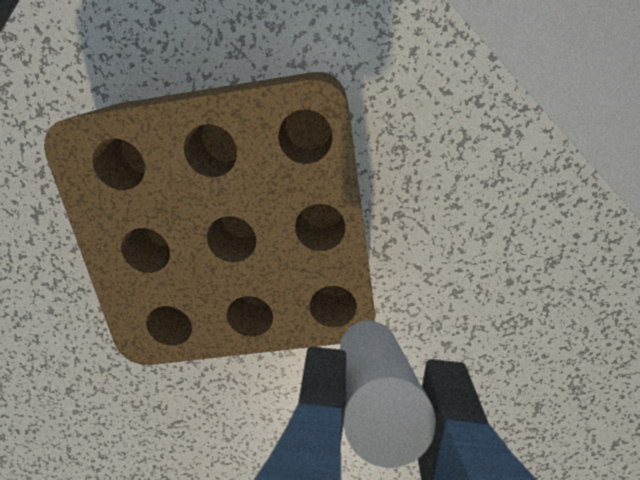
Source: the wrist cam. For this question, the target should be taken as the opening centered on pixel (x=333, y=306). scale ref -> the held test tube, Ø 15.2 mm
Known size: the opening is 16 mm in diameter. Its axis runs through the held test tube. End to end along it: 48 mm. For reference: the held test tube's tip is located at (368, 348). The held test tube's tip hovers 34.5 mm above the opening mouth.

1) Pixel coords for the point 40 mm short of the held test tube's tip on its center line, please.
(384, 405)
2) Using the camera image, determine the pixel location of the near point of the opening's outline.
(331, 285)
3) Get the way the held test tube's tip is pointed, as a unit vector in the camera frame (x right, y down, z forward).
[0.03, -0.04, 1.00]
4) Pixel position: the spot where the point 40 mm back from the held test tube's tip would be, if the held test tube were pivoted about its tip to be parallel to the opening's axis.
(381, 472)
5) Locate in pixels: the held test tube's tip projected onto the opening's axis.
(332, 371)
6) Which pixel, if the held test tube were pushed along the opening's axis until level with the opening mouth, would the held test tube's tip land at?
(362, 287)
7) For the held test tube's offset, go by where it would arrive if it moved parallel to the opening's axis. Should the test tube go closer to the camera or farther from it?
Farther
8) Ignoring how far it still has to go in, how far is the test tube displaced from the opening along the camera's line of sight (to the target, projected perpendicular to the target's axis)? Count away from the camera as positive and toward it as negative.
-7 mm
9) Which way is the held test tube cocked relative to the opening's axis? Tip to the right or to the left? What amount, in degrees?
Left, 1 degree
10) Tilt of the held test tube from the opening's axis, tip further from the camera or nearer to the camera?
Further
